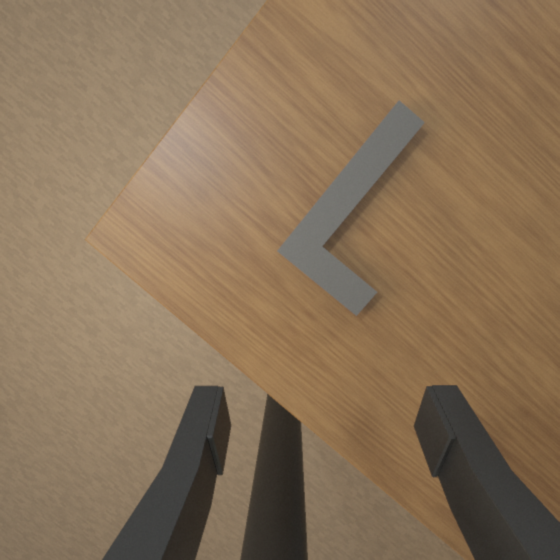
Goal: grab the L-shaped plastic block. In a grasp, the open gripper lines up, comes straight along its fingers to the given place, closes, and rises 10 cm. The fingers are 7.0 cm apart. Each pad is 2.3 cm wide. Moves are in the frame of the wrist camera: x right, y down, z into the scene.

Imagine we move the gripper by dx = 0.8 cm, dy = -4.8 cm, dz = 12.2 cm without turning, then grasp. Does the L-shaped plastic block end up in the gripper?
No.

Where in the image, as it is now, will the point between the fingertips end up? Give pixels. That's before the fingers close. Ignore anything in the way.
[310, 278]
